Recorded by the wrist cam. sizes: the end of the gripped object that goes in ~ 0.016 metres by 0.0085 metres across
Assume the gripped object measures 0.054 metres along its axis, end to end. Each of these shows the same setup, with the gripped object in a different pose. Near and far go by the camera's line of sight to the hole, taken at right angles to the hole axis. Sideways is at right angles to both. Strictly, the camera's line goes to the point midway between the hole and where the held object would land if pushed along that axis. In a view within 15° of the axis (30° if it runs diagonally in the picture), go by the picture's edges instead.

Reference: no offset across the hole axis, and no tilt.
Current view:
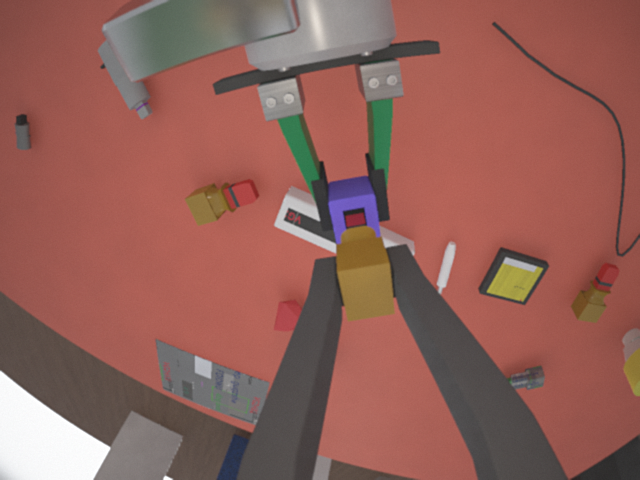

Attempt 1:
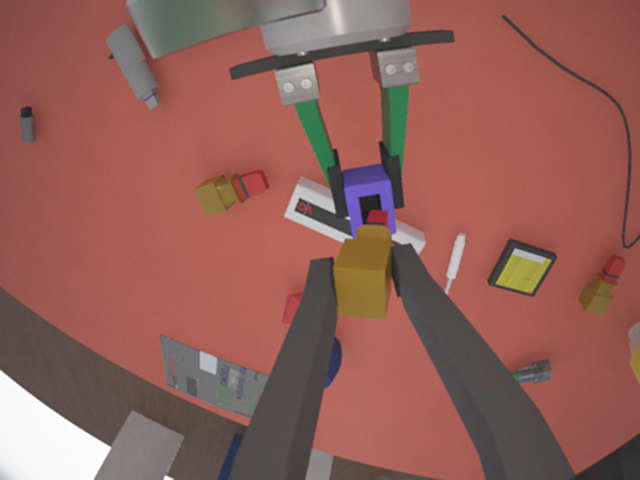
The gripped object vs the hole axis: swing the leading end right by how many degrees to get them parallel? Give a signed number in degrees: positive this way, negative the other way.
-16
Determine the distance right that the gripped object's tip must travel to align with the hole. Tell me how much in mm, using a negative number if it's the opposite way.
-3.0

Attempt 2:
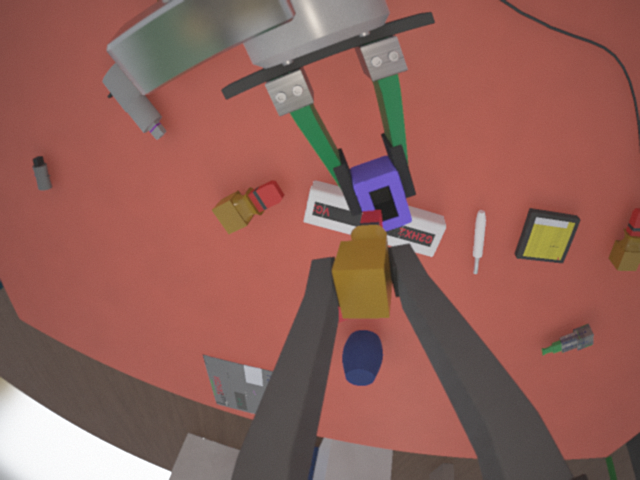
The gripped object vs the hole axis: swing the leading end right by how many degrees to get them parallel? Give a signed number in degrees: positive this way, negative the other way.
-12
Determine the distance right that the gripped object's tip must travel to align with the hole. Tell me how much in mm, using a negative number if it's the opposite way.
7.2
